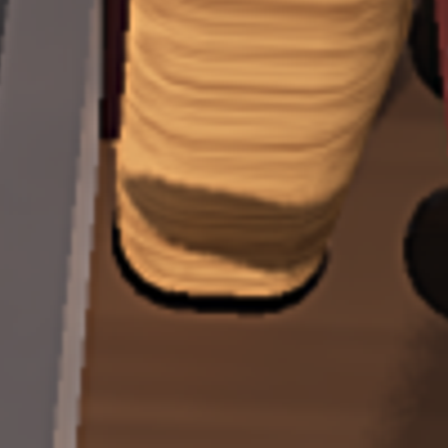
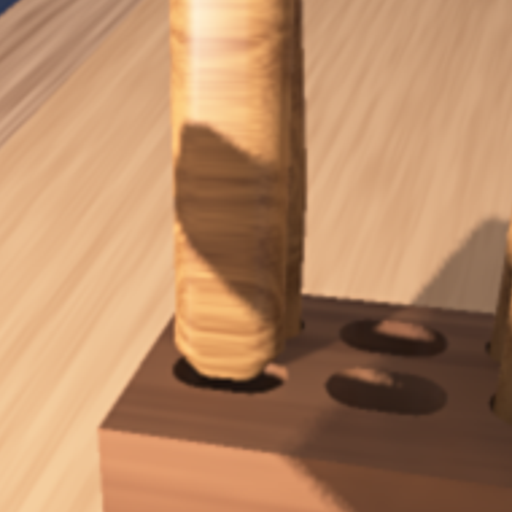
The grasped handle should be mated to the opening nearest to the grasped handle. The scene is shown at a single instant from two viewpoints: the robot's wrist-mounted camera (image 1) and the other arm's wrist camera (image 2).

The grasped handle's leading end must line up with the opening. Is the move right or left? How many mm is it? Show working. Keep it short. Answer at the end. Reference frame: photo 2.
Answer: Leading end at [229, 368], opening at [229, 371]
Gap along the axis ≈ 0.5 mm
Pushed straight in, it lands at [229, 371]
Its miss has a component of 0.3 px right
Scale that way ≈ 6.44 px/mm
Offset = 0.3 / 6.44 = 0.0 mm
Answer: 0.0 mm
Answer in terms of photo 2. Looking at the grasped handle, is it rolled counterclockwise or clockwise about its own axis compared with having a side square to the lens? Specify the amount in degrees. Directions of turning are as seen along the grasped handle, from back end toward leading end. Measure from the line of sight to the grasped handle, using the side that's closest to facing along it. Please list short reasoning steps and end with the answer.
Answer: Across its leading end, its midline runs from [198, 365] to [261, 371]
Square to the camera, that would run from [197, 368] to [262, 368]
So it's rolled about 13° clockwise
Answer: clockwise, 13°
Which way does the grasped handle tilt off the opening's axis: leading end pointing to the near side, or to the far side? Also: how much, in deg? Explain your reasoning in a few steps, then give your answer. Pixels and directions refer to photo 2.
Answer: If it were straight, the grasped handle would be seen about 61° from end-on
It's seen about 66° from end-on
Its back end leans 66 - 61 = 5° to the far side, so its leading end points to the near side
Answer: near side, 5°
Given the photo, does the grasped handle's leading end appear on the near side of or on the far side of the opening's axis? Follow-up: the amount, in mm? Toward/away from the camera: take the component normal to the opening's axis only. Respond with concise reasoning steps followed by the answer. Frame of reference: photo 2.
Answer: Leading end at [229, 368], opening at [229, 371]
Gap along the axis ≈ 0.5 mm
Pushed straight in, it lands at [229, 371]
Its miss has a component of 0.0 px to the far side
Scale that way ≈ 3.19 px/mm
Offset = 0.0 / 3.19 = 0.0 mm
Answer: 0.0 mm
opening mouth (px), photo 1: [221, 238]
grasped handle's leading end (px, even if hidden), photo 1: [222, 237]
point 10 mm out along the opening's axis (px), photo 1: [229, 222]
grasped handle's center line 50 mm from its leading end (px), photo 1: [251, 48]
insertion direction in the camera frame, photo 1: [-0.05, 0.24, 0.97]
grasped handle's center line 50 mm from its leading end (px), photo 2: [231, 29]
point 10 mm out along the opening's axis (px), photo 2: [230, 313]
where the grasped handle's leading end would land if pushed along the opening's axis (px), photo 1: [222, 238]
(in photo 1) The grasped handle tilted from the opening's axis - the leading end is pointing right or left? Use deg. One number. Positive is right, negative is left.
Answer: 1
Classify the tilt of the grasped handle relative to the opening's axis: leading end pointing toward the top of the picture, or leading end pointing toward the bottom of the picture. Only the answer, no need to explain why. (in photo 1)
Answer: down
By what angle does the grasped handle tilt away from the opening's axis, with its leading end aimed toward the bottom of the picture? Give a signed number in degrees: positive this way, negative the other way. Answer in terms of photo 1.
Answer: 6
